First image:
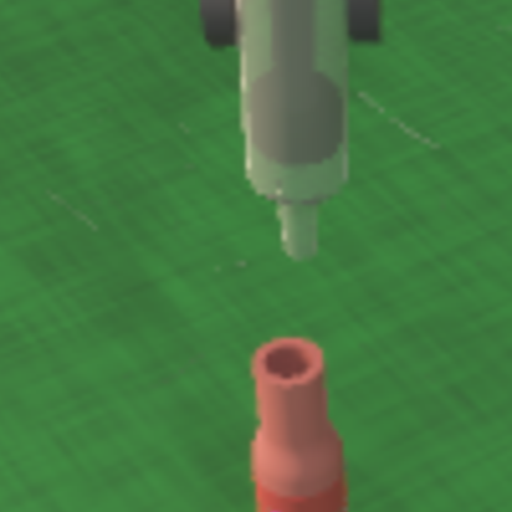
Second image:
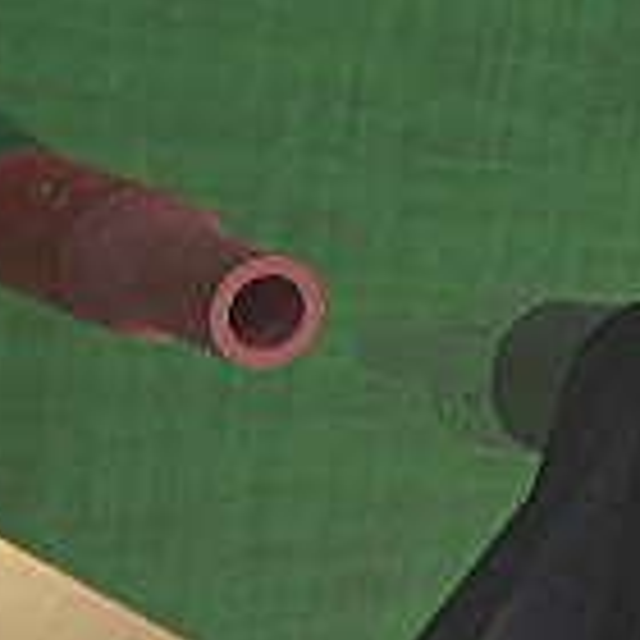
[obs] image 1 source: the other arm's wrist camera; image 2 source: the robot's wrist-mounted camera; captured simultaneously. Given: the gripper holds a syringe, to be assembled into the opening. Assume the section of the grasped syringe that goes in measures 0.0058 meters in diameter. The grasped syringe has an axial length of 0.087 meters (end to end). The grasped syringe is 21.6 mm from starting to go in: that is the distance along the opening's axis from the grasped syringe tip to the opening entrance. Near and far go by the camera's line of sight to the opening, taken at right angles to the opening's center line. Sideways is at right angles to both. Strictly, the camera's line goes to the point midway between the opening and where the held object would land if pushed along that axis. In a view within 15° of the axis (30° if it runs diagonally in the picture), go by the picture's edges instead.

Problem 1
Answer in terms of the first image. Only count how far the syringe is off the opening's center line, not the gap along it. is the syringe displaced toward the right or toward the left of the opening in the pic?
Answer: toward the right
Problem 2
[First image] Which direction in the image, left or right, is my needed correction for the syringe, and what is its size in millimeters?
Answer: Left, 3.3 mm
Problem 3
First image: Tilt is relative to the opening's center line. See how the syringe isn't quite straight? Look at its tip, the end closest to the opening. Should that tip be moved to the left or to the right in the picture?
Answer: Right
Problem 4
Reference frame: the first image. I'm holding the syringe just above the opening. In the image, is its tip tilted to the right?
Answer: No
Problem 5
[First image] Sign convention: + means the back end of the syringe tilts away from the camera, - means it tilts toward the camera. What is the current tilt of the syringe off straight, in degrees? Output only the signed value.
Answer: -7
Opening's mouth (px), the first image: (288, 361)
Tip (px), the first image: (300, 247)
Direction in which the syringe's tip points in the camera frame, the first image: [-0.09, 0.55, 0.83]
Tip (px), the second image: (381, 349)
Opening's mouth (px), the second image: (267, 312)
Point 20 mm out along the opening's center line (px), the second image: (398, 363)
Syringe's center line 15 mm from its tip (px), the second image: (499, 367)
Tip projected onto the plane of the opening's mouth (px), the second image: (238, 294)
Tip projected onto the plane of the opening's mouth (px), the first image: (310, 360)
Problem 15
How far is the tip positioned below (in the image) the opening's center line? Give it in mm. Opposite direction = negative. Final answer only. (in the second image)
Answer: -0.6
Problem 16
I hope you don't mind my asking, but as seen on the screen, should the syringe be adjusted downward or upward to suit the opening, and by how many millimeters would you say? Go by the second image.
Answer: Downward, 0.6 mm
